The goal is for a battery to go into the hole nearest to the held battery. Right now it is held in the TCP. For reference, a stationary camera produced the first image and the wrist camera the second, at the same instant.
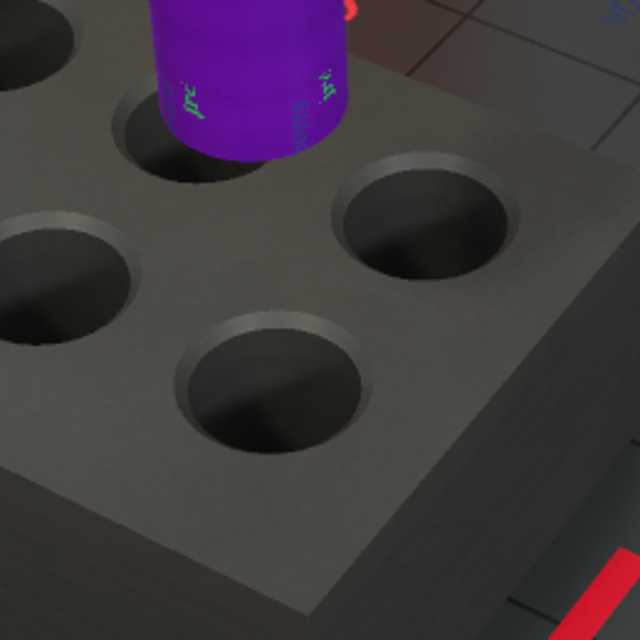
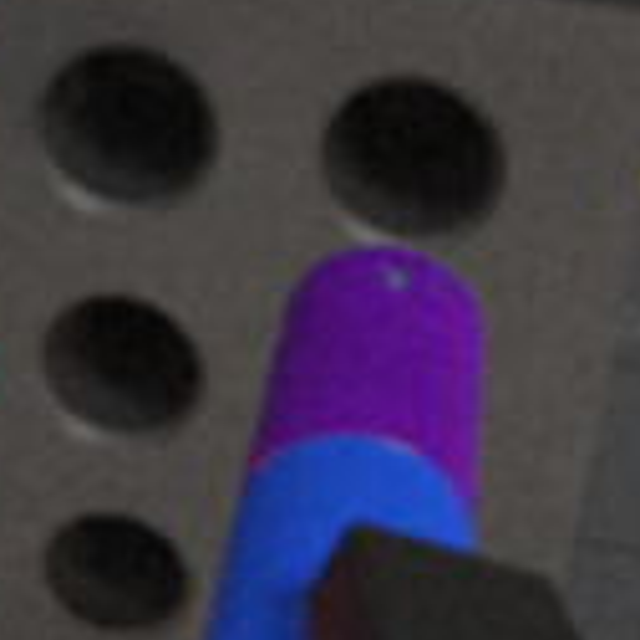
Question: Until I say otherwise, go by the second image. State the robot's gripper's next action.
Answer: It's lined up and straight, so push it straight in.
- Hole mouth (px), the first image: (273, 380)
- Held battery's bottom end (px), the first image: (254, 102)
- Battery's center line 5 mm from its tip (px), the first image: (250, 50)
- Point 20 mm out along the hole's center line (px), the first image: (261, 202)
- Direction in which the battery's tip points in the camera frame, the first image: [0.01, 0.62, 0.79]
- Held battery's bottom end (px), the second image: (381, 334)
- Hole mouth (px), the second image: (407, 164)
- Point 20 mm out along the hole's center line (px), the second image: (392, 270)
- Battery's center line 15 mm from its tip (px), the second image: (365, 447)
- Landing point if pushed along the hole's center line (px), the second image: (405, 165)
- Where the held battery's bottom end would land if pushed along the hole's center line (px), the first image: (274, 379)
